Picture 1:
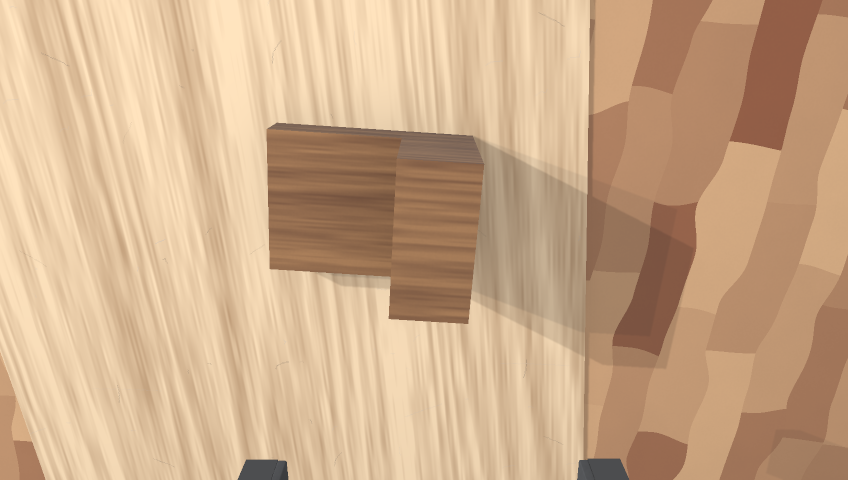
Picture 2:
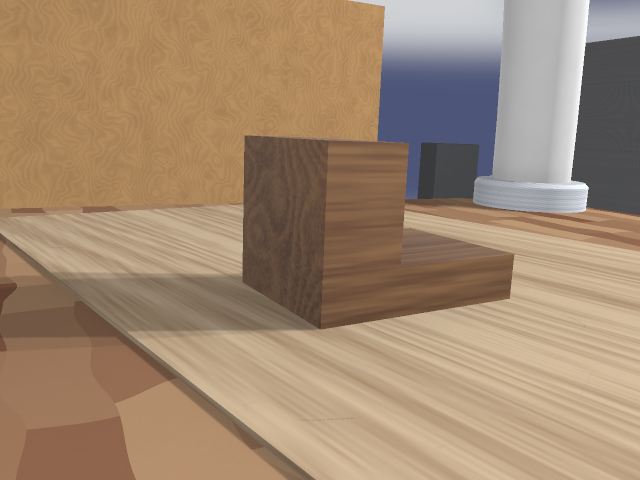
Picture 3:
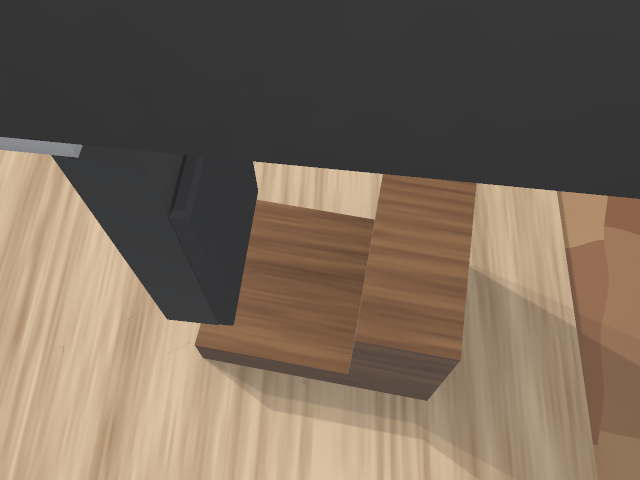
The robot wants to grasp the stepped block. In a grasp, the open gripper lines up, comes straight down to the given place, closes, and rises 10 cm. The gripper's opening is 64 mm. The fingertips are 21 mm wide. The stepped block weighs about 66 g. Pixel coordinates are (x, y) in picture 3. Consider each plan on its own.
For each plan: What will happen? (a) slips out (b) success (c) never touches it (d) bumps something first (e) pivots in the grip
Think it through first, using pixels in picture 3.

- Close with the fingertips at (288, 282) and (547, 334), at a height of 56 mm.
Way in: clear.
Between the pads: nothing. They close 5 mm short of it.
Answer: c

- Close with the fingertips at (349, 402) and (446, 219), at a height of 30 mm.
Way in: a finger hits the stepped block at (427, 170).
Answer: d

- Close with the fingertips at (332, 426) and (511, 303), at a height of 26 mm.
Way in: clear.
The fingers overlap it by 24 mm from their tips.
They meet a corner or a slope.
That's too steep for friction to hold.
Answer: a
